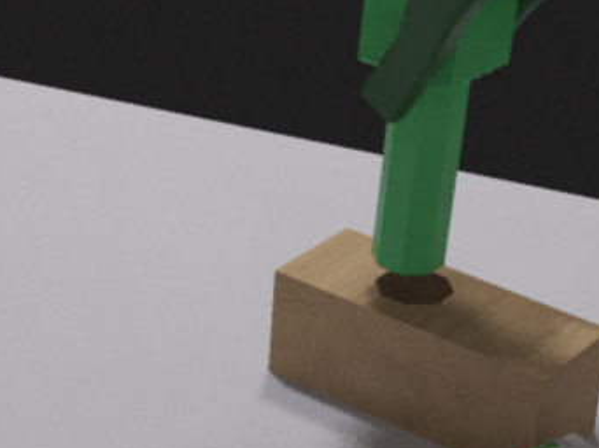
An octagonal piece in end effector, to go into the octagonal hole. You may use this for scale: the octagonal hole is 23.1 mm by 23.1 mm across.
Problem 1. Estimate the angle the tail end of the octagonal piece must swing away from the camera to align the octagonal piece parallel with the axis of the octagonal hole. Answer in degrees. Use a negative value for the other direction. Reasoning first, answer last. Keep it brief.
If it were straight, the octagonal piece would be seen about 62° from end-on
It's seen about 65° from end-on
Its tail end leans 65 - 62 = 3° away from the camera, so its leading end points toward the camera
Answer: -3
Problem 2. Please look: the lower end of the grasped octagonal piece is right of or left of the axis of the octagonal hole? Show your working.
Leading end at (407, 261), octagonal hole at (414, 286)
Gap along the axis ≈ 8.6 mm
Pushed straight in, it lands at (404, 286)
Its miss has a component of 9.7 px left
Scale that way ≈ 3.23 px/mm
Offset = 9.7 / 3.23 = 3.0 mm
Answer: Left
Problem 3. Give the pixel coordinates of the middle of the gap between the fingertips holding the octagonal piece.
(422, 80)
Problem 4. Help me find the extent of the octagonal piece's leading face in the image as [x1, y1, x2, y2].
[375, 248, 438, 275]
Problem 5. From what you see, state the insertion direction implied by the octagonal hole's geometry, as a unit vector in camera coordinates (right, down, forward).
[-0.05, 0.87, 0.49]
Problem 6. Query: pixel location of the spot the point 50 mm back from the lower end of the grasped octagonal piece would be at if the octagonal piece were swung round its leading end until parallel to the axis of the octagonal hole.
(422, 113)
